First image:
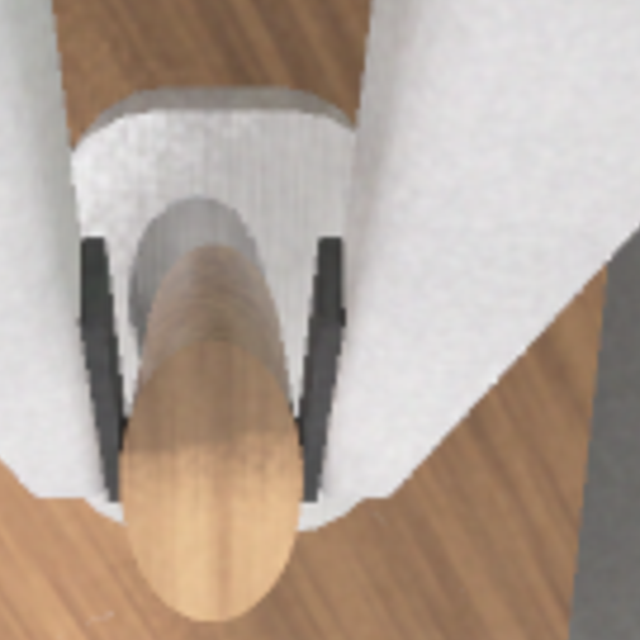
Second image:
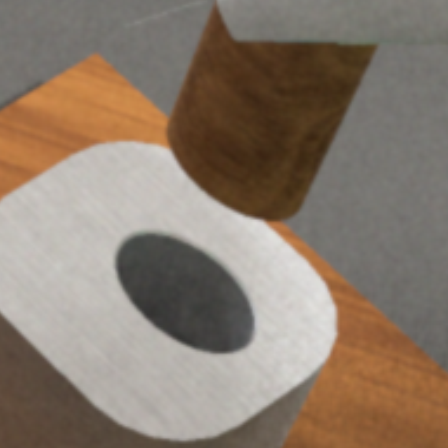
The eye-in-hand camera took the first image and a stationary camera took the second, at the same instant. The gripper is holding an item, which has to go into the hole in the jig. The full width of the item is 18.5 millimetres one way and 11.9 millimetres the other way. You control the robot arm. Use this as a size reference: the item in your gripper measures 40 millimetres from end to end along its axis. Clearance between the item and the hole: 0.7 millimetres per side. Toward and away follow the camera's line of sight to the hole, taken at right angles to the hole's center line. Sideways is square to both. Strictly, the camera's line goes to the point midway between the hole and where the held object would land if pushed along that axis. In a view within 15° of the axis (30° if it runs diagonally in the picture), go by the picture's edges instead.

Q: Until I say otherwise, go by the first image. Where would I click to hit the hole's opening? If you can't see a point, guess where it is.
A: [197, 304]

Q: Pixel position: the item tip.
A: [214, 357]

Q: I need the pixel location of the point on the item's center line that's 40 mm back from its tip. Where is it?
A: [211, 484]

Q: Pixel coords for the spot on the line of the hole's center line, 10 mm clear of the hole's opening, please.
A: [196, 324]

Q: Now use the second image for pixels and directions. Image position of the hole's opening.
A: [185, 290]

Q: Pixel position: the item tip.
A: [234, 162]

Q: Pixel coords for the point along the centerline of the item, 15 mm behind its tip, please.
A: [273, 73]

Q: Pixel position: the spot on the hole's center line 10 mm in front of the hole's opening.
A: [207, 240]

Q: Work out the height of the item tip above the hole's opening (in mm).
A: 26 mm

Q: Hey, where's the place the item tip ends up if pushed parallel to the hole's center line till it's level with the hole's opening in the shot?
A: [177, 298]

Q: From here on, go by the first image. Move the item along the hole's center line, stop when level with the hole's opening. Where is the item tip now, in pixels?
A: [213, 302]

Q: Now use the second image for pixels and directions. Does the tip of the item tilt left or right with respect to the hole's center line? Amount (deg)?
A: Left, 0.5°

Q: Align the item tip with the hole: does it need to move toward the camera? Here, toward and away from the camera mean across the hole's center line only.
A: No

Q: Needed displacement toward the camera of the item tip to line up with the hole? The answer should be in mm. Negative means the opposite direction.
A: -2

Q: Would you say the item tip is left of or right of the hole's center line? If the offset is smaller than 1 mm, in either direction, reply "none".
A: none

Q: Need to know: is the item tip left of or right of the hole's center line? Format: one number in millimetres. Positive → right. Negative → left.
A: -1

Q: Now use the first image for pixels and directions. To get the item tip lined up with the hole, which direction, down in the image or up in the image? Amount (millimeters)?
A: 0 mm
